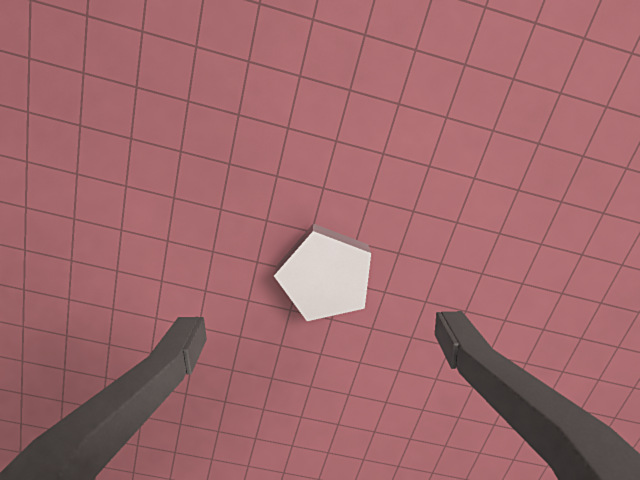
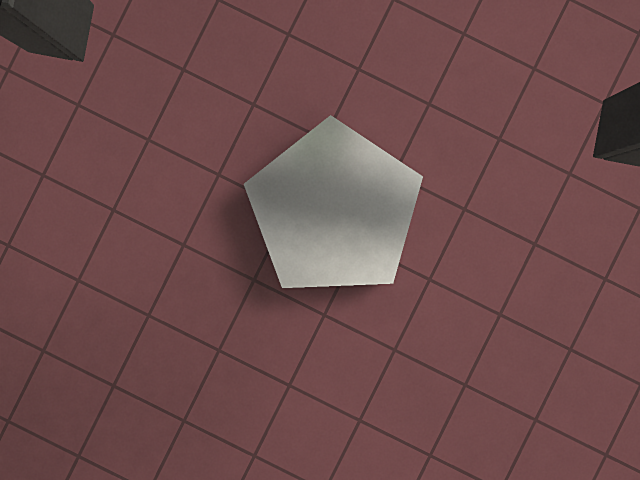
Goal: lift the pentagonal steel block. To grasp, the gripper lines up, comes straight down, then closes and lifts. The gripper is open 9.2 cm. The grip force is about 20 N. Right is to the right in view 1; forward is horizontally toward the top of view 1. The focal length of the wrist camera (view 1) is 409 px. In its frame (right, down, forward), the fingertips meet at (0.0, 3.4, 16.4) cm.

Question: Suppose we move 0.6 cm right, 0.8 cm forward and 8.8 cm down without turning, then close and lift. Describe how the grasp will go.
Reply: It slips out as the fingers close.

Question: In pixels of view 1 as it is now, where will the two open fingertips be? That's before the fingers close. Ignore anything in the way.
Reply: (251, 235) and (405, 232)

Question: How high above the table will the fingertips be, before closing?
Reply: 0.7 cm
